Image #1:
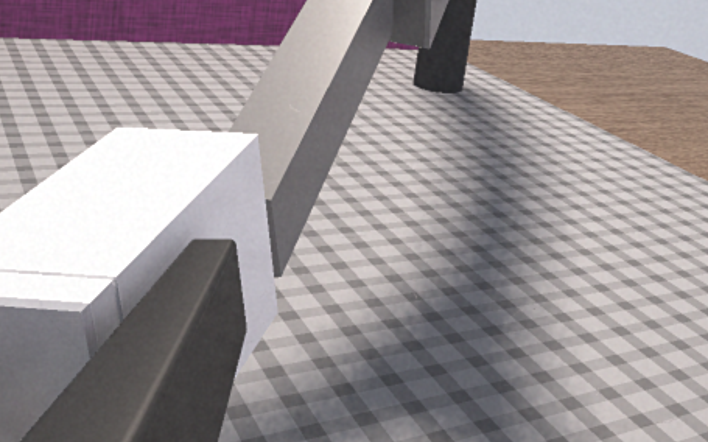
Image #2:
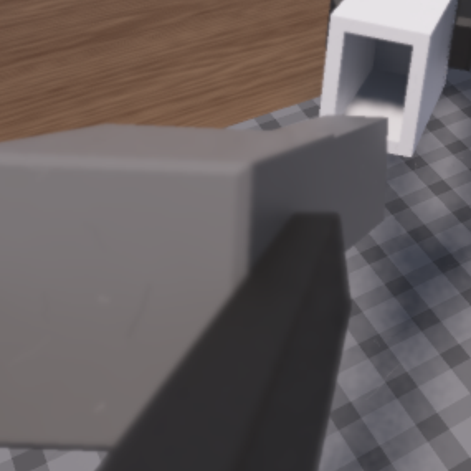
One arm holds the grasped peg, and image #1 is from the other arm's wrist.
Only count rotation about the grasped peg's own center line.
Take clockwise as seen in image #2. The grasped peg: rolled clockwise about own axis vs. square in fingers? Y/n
yes

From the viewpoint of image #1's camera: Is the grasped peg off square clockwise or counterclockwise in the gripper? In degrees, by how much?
counterclockwise, 3°

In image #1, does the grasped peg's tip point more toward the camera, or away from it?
toward

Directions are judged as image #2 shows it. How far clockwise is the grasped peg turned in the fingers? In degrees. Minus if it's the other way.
3
